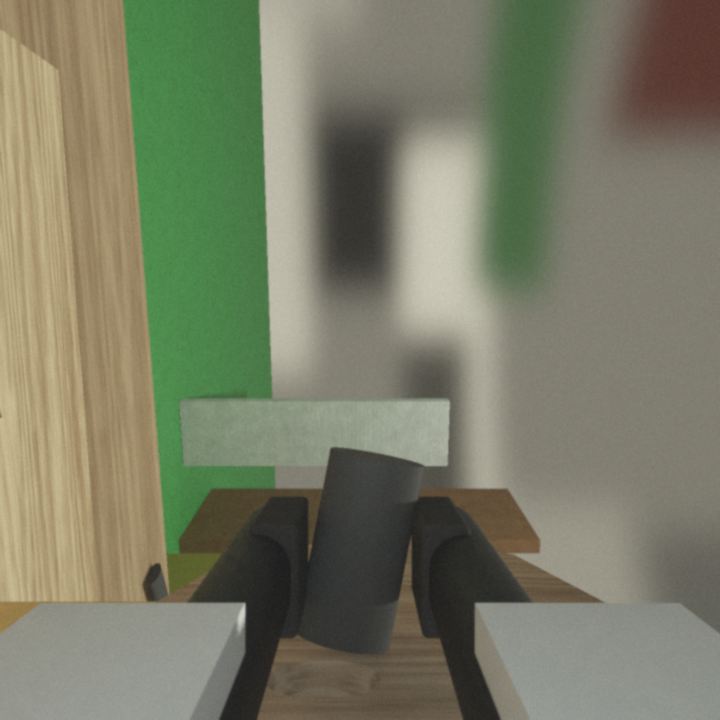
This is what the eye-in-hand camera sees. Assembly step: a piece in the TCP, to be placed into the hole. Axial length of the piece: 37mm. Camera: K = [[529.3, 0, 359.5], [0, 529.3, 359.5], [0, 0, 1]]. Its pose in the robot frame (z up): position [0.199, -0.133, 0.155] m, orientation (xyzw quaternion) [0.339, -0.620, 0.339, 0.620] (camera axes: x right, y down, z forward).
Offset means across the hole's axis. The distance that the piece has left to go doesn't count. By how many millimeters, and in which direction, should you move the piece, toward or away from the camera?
6.3 mm toward the camera

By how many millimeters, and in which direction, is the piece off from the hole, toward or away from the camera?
6.3 mm away from the camera

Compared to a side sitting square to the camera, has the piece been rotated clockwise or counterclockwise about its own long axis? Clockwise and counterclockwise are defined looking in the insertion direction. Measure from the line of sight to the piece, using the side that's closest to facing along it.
Counterclockwise

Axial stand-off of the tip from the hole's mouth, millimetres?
3.9 mm

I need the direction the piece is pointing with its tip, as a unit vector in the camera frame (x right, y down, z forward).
[-0.19, 0.98, 0.00]

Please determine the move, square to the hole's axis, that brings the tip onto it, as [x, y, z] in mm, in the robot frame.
[3.5, 5.5, -3.6]

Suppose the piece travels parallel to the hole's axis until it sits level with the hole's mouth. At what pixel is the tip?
(342, 658)

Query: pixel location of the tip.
(342, 638)

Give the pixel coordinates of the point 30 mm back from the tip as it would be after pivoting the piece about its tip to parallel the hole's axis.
(342, 486)

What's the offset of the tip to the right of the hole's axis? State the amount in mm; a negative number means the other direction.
3.9

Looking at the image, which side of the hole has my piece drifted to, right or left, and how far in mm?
Right, 3.9 mm

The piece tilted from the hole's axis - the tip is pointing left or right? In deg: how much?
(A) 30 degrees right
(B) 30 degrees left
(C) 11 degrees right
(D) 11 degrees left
D

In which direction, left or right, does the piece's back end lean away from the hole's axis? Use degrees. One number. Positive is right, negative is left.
11

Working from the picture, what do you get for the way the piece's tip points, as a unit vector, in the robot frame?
[-0.83, 0.53, -0.19]

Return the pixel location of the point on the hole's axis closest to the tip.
(321, 657)

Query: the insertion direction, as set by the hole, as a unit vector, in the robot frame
[-0.84, 0.54, 0.00]

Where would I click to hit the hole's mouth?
(321, 678)

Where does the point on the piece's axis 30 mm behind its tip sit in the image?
(371, 489)

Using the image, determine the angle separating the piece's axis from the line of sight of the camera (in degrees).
63 degrees

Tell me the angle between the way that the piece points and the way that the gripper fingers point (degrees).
90 degrees

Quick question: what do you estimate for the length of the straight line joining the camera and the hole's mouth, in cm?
11.4 cm

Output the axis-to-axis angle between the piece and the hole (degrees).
11 degrees
